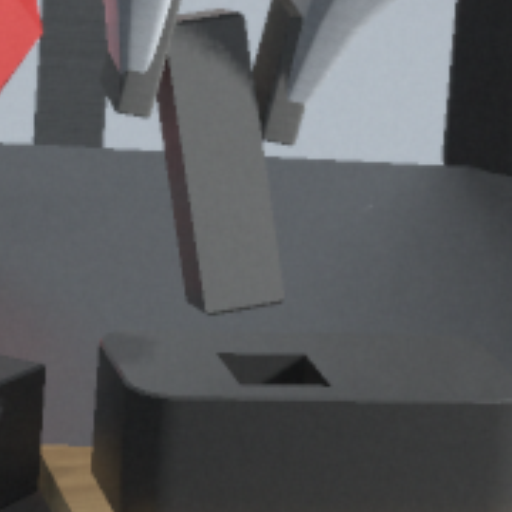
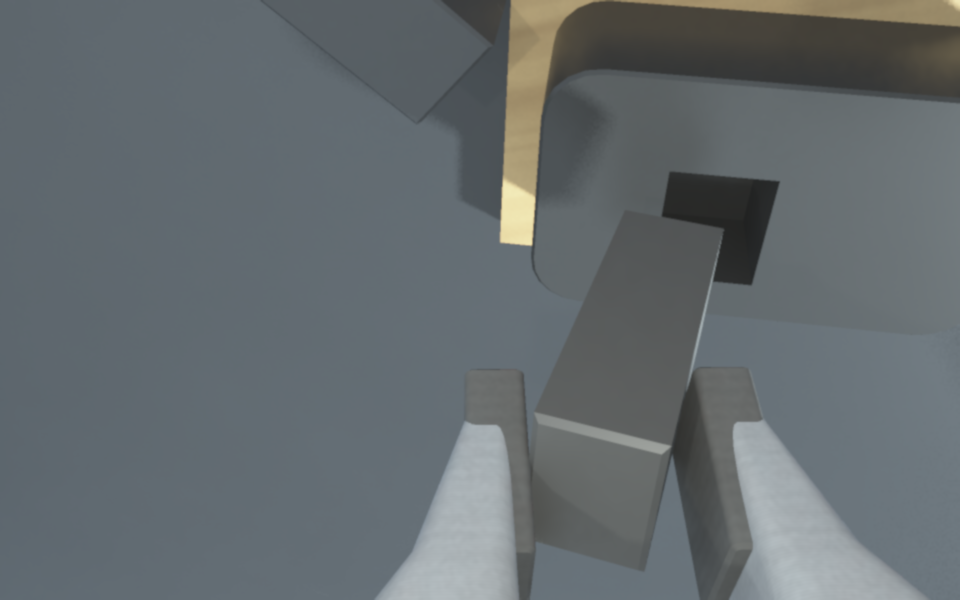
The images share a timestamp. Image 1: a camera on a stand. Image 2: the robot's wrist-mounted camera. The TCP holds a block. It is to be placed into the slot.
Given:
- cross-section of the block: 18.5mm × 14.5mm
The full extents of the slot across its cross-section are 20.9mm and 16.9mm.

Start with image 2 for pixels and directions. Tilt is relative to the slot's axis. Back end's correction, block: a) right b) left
a
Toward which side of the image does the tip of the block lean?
Right
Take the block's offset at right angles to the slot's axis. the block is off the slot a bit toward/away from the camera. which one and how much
toward, 1.8 mm
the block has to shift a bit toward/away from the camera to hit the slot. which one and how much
away, 1.8 mm
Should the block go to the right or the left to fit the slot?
It should go to the right.
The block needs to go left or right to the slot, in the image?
Right
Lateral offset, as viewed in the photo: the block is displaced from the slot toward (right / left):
Left
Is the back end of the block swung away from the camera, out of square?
No
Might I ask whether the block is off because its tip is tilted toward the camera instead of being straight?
No
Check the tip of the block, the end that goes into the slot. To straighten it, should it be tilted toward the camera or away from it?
Toward the camera
